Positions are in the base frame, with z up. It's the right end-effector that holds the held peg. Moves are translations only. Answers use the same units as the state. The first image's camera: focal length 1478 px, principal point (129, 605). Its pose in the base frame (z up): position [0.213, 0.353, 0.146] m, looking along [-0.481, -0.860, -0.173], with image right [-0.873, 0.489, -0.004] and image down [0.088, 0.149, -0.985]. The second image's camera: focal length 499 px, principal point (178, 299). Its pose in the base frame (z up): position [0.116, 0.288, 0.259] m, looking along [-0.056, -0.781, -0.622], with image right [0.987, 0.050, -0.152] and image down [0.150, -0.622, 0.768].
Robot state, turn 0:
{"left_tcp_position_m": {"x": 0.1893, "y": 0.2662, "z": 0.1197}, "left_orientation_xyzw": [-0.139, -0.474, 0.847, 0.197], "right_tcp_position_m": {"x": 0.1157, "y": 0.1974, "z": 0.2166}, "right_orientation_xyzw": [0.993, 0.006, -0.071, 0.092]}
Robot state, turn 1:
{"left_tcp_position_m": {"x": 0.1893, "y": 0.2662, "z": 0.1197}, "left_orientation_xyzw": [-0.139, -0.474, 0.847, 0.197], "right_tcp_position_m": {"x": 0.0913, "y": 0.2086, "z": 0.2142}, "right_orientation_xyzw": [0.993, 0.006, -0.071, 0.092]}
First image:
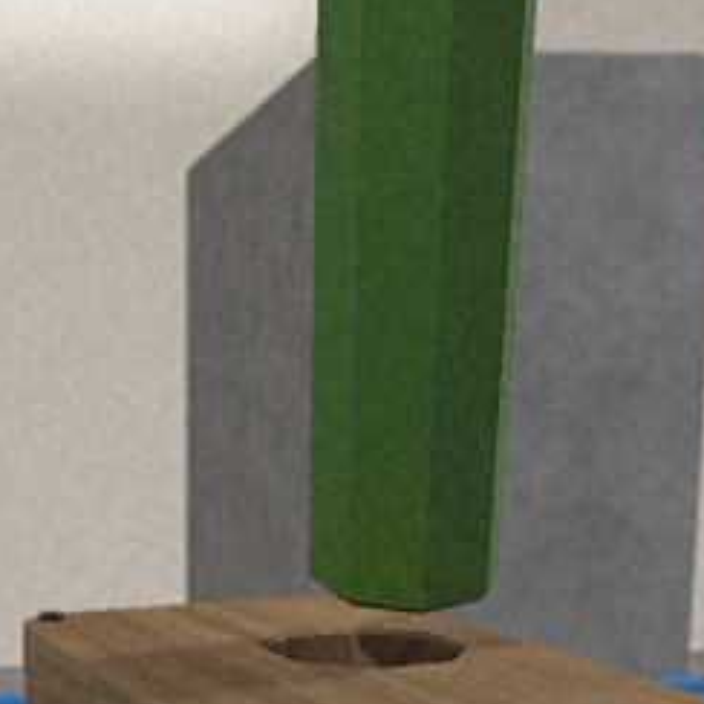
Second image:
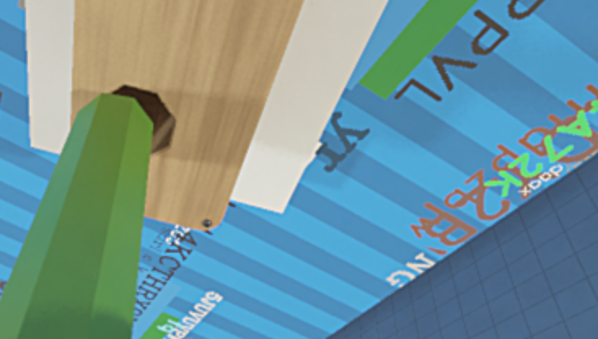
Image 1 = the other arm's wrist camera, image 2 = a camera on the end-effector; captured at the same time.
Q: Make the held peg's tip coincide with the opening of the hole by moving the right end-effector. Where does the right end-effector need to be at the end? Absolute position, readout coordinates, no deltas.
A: {"x": 0.0962, "y": 0.2061, "z": 0.2046}
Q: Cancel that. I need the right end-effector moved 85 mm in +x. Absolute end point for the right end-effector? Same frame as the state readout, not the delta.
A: {"x": 0.1763, "y": 0.2086, "z": 0.2142}
